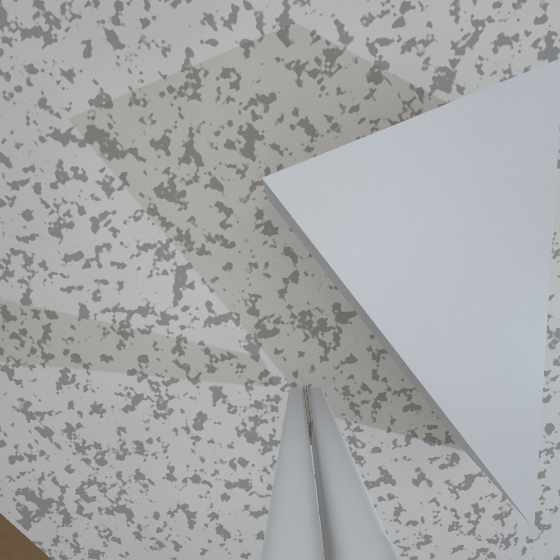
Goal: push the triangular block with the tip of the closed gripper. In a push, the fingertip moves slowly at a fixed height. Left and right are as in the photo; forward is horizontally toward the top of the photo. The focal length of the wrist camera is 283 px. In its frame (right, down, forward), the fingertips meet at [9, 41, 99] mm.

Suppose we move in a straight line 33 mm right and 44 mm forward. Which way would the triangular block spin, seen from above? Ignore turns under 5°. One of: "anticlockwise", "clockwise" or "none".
none
